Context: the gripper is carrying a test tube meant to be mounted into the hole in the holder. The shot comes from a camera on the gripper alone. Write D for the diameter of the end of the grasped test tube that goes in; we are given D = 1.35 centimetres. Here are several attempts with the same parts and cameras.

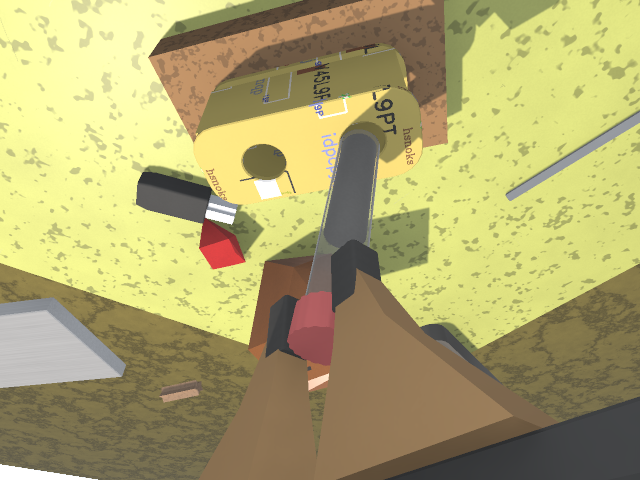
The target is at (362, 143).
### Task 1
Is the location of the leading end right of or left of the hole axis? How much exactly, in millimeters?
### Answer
Left, 1.2 mm

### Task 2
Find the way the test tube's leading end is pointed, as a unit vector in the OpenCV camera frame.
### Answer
[0.16, -0.73, 0.67]

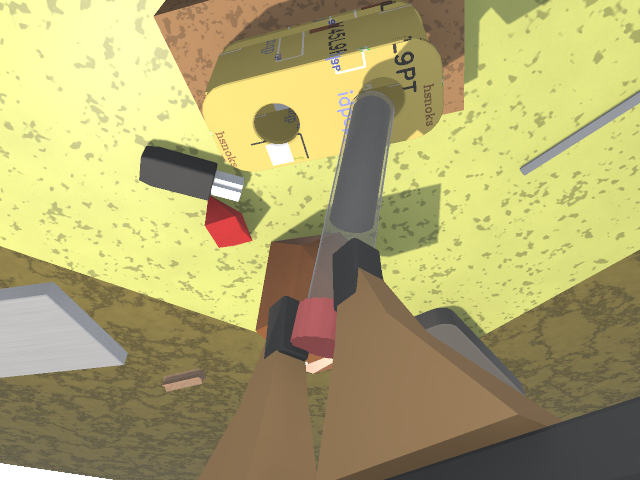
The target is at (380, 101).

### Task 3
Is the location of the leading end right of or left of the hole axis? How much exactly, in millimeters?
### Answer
Left, 2.9 mm

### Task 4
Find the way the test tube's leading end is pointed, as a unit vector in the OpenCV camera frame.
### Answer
[0.19, -0.86, 0.48]

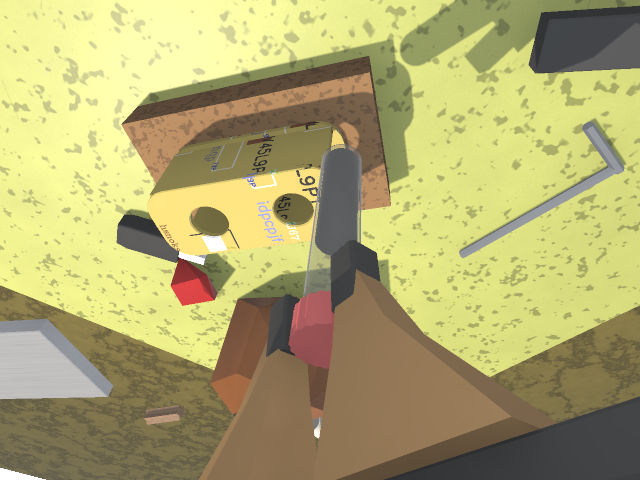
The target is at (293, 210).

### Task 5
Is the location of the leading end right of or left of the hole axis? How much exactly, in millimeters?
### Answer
Right, 14.7 mm

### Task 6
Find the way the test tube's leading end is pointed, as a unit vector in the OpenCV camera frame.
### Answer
[0.08, -0.67, 0.74]

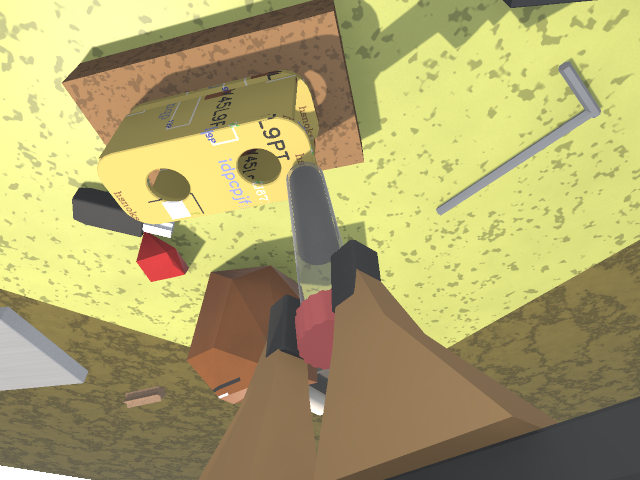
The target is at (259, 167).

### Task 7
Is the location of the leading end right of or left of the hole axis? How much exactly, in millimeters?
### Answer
Right, 16.4 mm

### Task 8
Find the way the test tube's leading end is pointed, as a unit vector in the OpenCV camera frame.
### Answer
[-0.12, -0.59, 0.80]

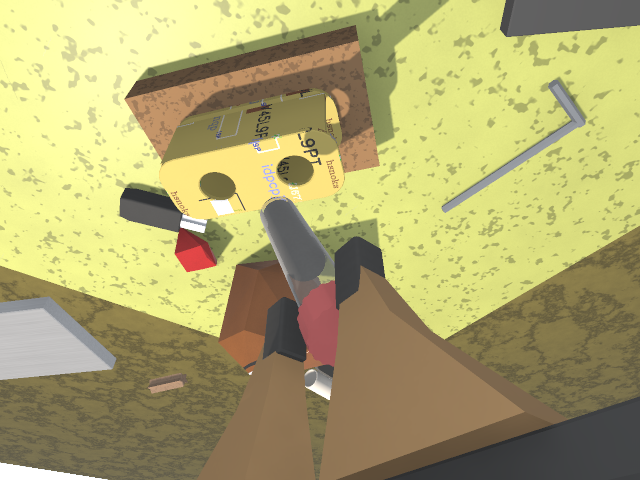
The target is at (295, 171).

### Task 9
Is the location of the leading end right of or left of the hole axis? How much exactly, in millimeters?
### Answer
Left, 5.4 mm

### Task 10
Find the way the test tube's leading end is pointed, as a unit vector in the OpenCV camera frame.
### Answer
[-0.28, -0.40, 0.87]
